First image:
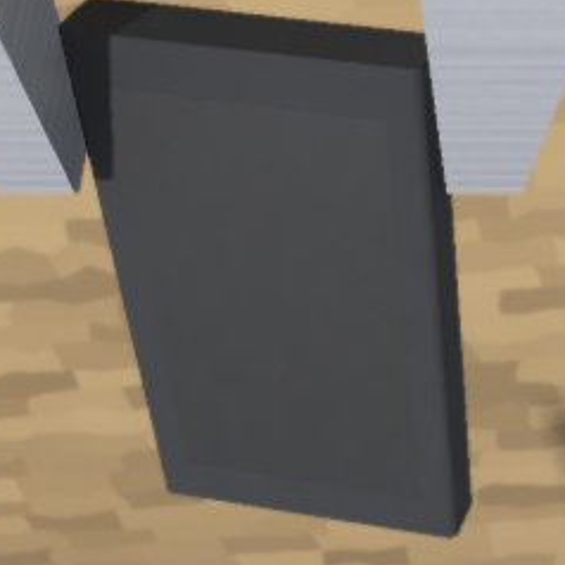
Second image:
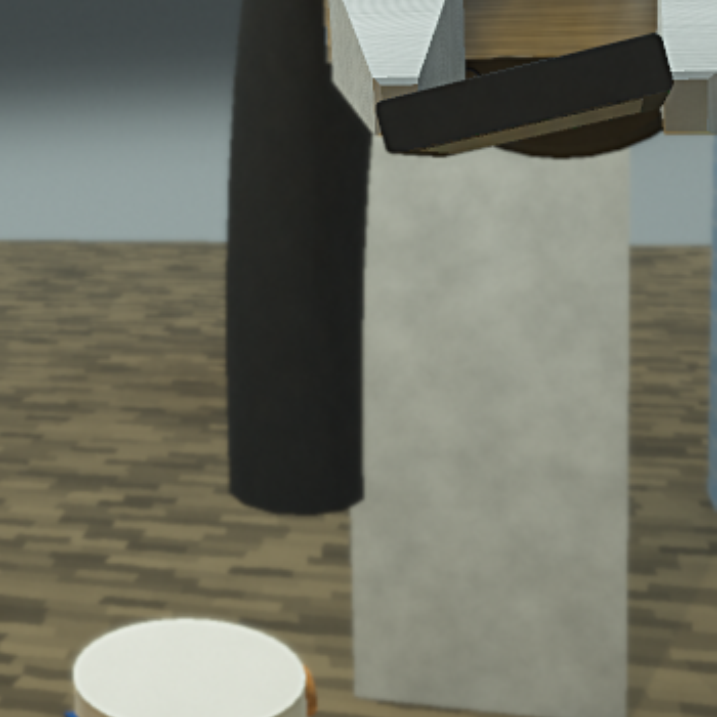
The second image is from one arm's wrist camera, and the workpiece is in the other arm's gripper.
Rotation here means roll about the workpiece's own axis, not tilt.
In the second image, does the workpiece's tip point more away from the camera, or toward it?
Toward
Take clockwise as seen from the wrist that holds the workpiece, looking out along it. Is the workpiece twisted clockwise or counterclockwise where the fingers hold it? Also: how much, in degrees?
13.6° clockwise
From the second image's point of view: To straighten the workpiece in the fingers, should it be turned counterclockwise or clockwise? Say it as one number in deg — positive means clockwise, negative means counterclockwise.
13.6
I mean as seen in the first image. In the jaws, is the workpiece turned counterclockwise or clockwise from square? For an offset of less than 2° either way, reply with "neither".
Clockwise
